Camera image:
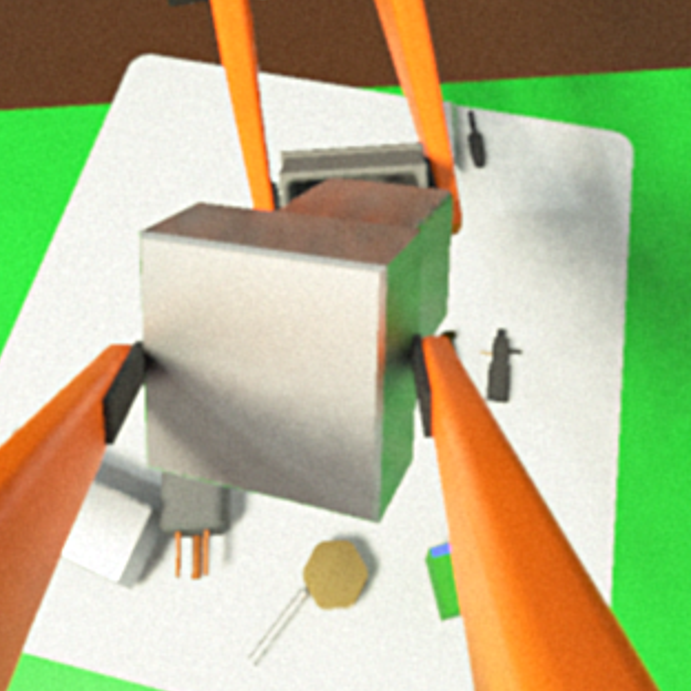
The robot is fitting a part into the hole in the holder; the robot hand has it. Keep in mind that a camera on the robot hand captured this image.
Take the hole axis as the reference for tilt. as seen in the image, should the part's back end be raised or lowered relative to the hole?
it should be raised.
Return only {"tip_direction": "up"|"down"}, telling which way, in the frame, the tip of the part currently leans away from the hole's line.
{"tip_direction": "up"}
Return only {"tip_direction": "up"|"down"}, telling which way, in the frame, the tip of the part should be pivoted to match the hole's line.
{"tip_direction": "down"}
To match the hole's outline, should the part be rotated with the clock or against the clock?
against
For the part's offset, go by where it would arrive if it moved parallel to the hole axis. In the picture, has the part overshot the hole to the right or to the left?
It has overshot to the right.
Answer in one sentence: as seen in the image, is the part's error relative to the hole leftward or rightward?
Its error is rightward.
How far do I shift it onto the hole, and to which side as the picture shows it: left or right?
7.3 mm to the left
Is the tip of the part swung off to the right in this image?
Yes.
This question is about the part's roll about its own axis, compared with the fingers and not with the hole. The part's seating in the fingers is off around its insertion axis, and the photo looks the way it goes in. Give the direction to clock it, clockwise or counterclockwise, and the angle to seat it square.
counterclockwise, 3°
